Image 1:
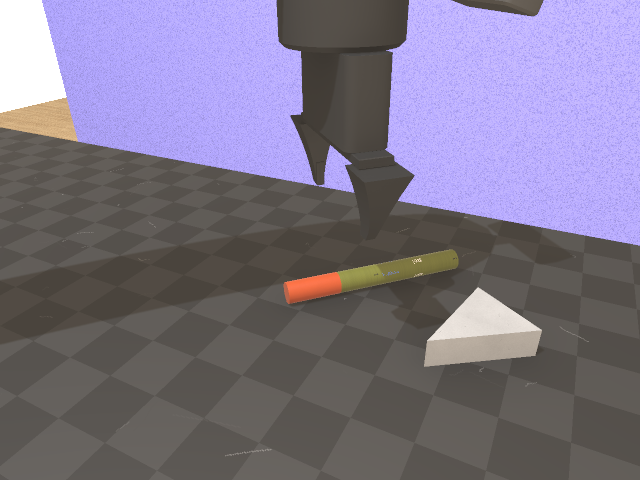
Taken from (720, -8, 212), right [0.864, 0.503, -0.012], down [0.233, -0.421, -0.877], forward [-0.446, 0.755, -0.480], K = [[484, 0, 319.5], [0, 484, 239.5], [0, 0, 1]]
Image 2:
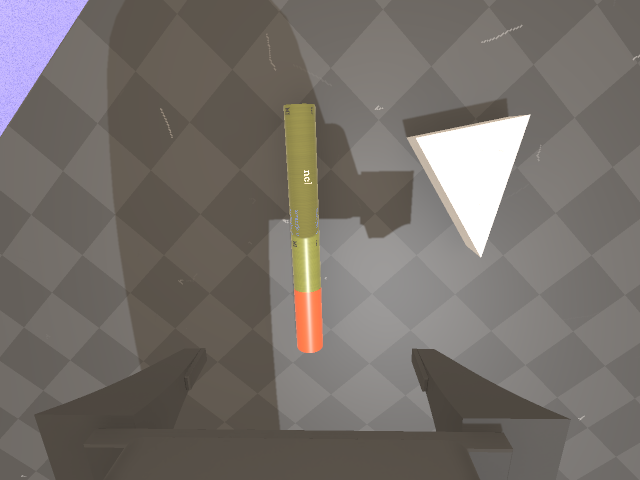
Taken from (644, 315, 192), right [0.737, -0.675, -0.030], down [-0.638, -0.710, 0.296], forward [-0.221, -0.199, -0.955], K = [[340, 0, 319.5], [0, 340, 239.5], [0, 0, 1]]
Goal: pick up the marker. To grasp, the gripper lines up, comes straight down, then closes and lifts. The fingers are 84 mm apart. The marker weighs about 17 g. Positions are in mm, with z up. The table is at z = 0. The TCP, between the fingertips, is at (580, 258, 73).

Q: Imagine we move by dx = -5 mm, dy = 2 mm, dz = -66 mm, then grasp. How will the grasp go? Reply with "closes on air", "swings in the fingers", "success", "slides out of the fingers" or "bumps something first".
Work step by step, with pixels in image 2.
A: Open fingertips: (237, 287) and (377, 287)
Their height above the table: 6 mm
Way in: clear.
The fingers overlap it by 10 mm from their tips.
Width at the pads: 15 mm
Once gripped, the pads press on it head-on.
Weight: about 17 g
Center of mass: (305, 238), 30 mm horizontally from the middle of where it's gripped
The pads can hold that.
Answer: success
